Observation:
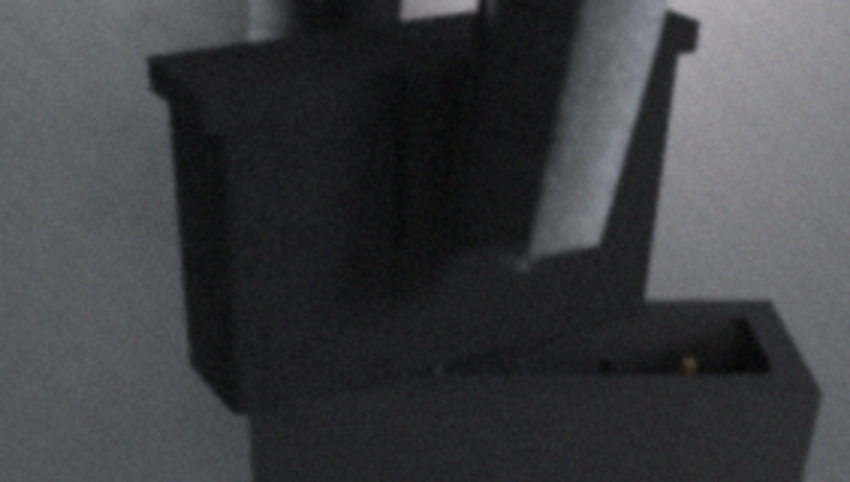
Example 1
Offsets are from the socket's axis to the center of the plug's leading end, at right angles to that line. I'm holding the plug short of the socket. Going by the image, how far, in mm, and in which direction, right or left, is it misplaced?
7.1 mm, left

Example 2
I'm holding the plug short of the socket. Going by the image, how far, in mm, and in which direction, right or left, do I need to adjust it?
7.1 mm, right

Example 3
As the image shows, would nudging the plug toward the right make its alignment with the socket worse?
No

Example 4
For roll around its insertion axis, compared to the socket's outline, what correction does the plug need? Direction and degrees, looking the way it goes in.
Clockwise 27°

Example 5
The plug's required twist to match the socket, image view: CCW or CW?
CW

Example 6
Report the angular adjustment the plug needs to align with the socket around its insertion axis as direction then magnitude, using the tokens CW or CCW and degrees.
CW 27

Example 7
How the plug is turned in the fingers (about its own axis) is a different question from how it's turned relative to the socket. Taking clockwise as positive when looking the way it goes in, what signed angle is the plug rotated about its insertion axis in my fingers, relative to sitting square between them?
15°
